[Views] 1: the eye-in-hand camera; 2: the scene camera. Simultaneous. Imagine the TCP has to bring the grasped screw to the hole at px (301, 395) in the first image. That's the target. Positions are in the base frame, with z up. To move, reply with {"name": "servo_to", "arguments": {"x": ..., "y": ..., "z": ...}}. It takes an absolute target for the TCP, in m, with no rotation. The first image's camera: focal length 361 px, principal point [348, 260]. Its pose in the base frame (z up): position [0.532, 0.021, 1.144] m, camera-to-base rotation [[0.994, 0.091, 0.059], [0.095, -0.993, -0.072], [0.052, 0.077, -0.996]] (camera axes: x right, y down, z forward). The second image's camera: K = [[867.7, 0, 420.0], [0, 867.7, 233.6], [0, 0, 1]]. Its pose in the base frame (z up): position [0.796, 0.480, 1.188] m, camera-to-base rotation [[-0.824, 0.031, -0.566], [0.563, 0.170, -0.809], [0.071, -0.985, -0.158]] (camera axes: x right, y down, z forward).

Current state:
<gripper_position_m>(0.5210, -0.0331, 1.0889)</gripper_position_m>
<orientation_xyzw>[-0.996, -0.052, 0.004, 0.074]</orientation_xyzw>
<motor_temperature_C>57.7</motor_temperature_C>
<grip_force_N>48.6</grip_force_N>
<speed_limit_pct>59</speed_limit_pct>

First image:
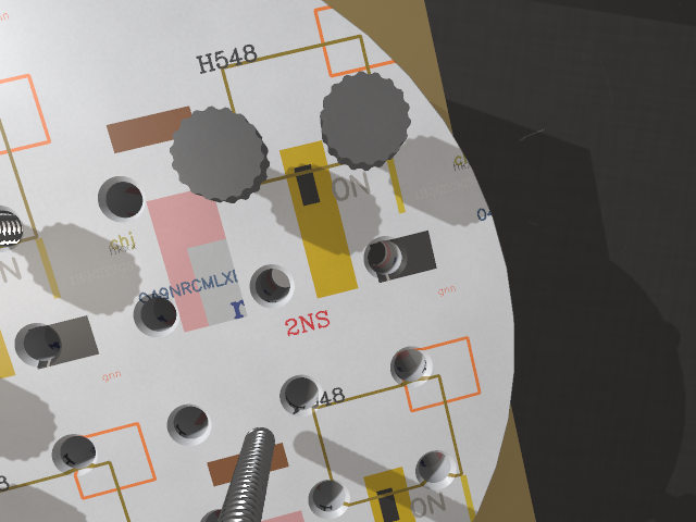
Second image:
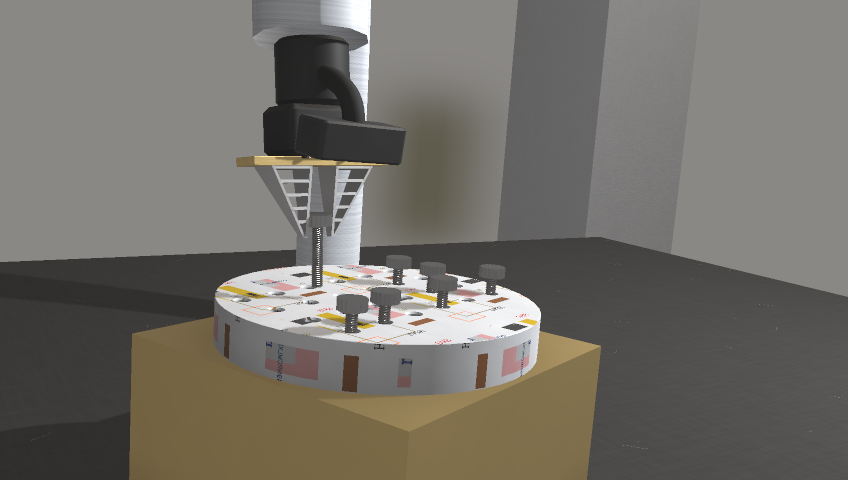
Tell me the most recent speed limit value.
59%

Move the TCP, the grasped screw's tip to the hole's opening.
{"name": "servo_to", "arguments": {"x": 0.5302, "y": -0.0244, "z": 1.0806}}
